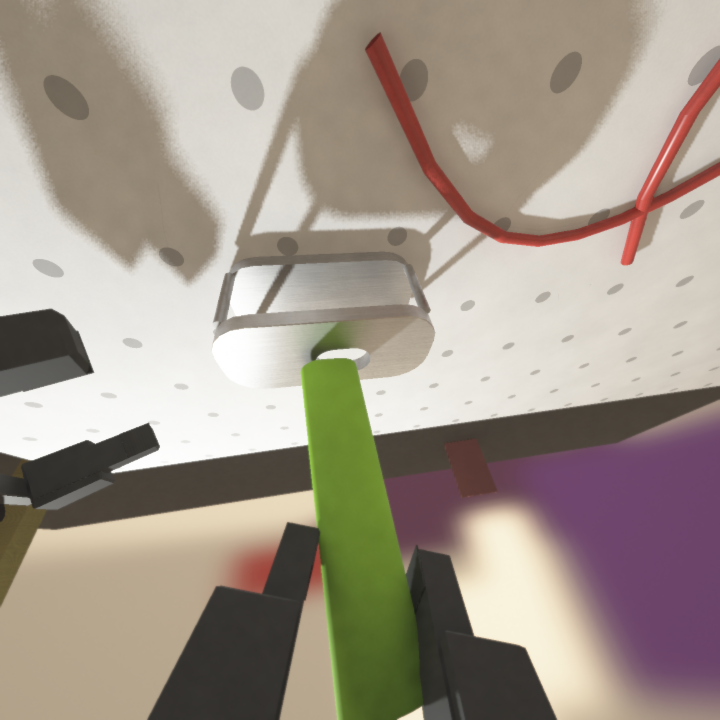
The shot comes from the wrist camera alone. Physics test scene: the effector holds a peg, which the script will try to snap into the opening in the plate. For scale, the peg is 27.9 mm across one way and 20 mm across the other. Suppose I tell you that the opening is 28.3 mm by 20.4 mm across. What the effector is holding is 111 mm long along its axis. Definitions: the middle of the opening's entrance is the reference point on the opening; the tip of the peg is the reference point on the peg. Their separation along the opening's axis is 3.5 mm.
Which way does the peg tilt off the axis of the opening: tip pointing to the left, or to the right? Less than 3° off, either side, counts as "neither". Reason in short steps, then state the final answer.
Tip at (329, 369)
50 mm back along its center line: (347, 475)
If it were straight, that would be at (338, 475)
The difference has a component of 8.7 px to the right
At about 2.54 px/mm, that's 8.7 / 2.54 = 3.4 mm
Its rear end leans asin(3.4 / 50) = 4° that way, so its tip points to the left
=> Left
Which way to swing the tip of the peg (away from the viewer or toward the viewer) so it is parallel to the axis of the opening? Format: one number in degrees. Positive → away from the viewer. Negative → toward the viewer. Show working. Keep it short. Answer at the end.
Tip at (329, 369)
50 mm back along its center line: (347, 475)
If it were straight, that would be at (338, 475)
The difference has a component of 1.9 px away from the viewer
At about 0.59 px/mm, that's 1.9 / 0.59 = 3.2 mm
Its rear end leans asin(3.2 / 50) = 4° that way, so its tip points toward the viewer
=> 4
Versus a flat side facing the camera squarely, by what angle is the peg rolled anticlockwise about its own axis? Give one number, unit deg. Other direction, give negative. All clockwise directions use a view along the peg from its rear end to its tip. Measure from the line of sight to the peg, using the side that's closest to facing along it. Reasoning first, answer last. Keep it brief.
Across its tip, its midline runs from (300, 371) to (355, 367)
Square to the camera, that would run from (301, 374) to (356, 364)
So it's rolled about 10° clockwise
=> -10
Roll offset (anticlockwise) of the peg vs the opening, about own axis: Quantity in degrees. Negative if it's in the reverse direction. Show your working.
Across its tip, its midline runs from (300, 371) to (355, 367)
Matched to the opening, that would run from (301, 373) to (355, 365)
So it's rolled about 8° clockwise
=> -8
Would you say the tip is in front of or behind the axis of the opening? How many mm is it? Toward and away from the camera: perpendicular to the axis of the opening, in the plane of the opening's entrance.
0.5 mm behind
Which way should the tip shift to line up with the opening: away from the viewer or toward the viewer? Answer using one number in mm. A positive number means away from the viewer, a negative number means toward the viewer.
-0.5
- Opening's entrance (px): (343, 361)
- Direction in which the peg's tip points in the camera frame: [-0.21, -0.83, 0.51]
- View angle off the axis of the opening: 55°
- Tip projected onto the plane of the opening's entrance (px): (328, 363)
